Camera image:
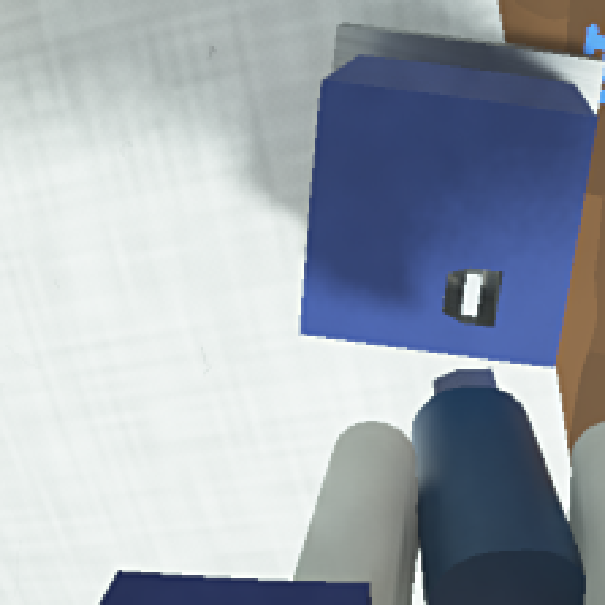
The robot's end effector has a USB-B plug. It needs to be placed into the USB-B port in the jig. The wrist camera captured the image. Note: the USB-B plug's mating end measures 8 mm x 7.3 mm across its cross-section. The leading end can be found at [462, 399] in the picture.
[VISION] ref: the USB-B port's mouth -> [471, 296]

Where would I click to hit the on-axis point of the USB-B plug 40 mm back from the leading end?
[500, 572]
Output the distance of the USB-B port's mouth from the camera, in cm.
14.0 cm
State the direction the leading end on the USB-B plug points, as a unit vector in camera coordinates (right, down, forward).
[-0.11, -0.28, 0.95]
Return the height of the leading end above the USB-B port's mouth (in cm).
2.6 cm
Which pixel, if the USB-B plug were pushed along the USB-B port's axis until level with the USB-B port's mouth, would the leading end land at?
[467, 323]
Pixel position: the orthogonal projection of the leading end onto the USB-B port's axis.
[467, 367]
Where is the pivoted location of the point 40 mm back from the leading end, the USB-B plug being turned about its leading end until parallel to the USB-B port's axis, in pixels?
[448, 598]
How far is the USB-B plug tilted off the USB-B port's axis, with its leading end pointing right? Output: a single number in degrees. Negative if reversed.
-6
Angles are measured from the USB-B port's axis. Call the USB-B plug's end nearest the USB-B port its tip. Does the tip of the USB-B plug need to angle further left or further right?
Further right
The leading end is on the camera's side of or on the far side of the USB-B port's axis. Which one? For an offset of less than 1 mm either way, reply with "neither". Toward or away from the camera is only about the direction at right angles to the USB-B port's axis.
Far side
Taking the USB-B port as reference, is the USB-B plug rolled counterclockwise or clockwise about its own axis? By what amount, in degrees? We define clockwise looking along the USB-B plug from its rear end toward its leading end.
Counterclockwise, 8°
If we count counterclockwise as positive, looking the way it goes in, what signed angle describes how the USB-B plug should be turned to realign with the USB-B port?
-8°
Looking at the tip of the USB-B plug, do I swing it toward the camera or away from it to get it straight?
Toward
